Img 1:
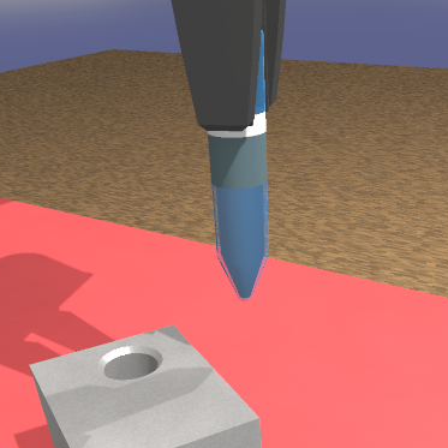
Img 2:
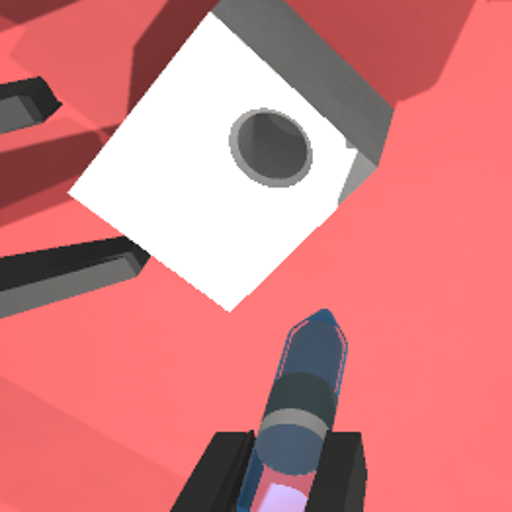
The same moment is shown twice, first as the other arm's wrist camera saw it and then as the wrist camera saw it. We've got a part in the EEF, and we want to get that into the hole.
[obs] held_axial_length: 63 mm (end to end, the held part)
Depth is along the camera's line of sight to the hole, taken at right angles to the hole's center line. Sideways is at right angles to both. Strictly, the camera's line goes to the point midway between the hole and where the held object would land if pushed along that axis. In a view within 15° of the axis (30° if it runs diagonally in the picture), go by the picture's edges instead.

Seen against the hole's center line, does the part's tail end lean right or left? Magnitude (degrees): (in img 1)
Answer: right, 1°
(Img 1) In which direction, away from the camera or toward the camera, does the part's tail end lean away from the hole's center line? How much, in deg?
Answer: away, 2°
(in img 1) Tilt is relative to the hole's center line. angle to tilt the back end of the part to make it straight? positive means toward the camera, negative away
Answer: +2°
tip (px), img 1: (245, 298)
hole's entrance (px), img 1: (130, 362)
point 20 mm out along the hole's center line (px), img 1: (117, 300)
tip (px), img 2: (325, 314)
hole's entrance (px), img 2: (271, 149)
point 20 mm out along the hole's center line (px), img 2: (249, 187)
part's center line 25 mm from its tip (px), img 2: (309, 379)
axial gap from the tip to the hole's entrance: 18.0 mm
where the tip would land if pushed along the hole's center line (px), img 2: (337, 275)
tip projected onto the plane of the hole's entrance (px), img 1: (248, 354)
